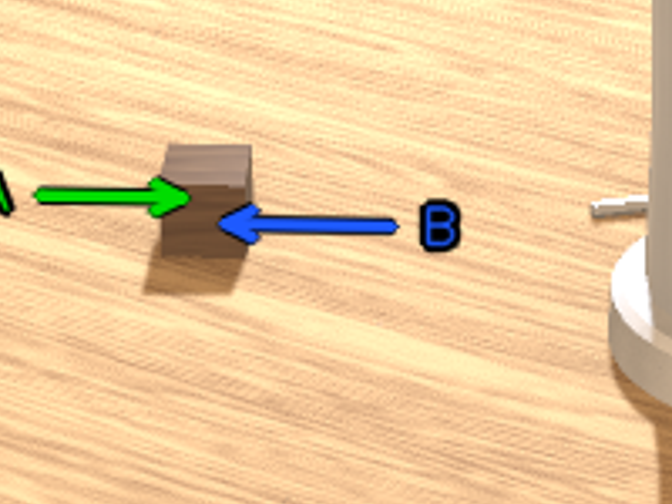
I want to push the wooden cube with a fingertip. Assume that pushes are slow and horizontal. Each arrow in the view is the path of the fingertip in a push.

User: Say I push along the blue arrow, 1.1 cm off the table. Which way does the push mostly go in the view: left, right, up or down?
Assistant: left

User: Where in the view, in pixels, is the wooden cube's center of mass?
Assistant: [207, 200]

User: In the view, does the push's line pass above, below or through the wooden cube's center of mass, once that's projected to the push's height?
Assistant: Below it

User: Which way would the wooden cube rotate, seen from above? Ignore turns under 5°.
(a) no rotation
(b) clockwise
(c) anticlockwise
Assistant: b
